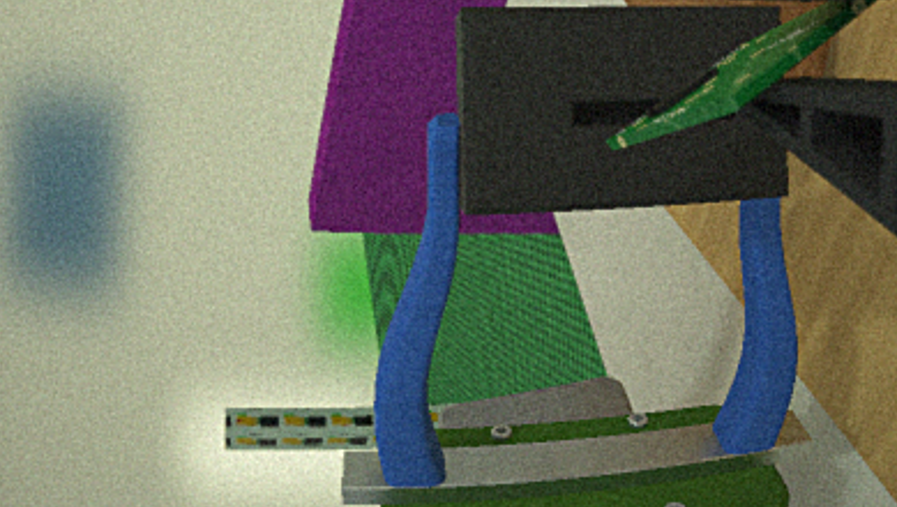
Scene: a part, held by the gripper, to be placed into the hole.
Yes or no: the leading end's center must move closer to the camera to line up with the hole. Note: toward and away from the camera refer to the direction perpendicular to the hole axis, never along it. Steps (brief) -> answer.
Leading end at (681, 95), hole at (657, 111)
Gap along the axis ≈ 19.2 mm
Pushed straight in, it lands at (642, 101)
Its miss has a component of 13.5 px closer to the camera
Scale that way ≈ 5.7 px/mm
Offset = 13.5 / 5.7 = 2.4 mm
Answer: no
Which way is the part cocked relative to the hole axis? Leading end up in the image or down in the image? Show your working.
Leading end at (681, 95)
30 mm back along its center line: (784, 51)
If it were straight, that would be at (771, 80)
The difference has a component of 27.8 px up in the image
At about 9.11 px/mm, that's 27.8 / 9.11 = 3.1 mm
Its rear end leans asin(3.1 / 30) = 6° that way, so its leading end points down in the image
Answer: down
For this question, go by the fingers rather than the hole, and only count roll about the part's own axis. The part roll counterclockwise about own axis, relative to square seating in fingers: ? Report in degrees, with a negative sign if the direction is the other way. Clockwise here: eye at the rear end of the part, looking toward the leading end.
31
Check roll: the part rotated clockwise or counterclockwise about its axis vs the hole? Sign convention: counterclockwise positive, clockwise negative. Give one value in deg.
31
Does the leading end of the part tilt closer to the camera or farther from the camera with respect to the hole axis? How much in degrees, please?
closer, 4 deg
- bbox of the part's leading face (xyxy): [605, 43, 749, 150]
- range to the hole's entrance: 13.8 cm
